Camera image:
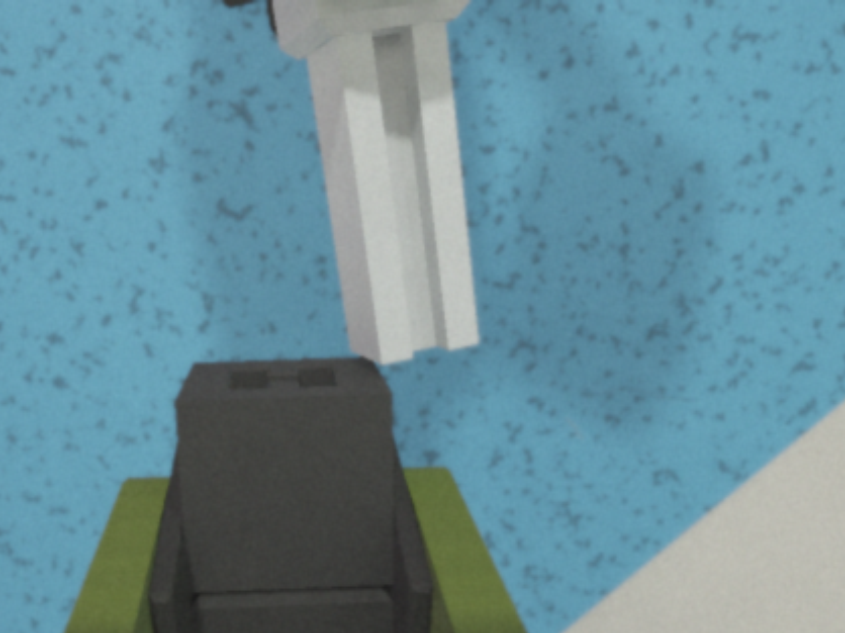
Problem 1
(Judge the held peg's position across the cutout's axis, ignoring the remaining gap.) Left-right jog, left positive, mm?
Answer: 10.2 mm
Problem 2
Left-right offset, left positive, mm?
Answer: -10.2 mm
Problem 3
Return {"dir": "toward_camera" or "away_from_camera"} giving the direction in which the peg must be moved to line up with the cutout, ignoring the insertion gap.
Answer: {"dir": "toward_camera"}
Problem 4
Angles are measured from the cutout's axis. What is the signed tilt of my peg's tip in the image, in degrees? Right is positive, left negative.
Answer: 8°
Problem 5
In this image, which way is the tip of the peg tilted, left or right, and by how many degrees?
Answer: Right, 8 degrees
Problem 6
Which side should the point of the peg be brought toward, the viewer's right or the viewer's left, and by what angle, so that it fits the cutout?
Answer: The viewer's left, 8°
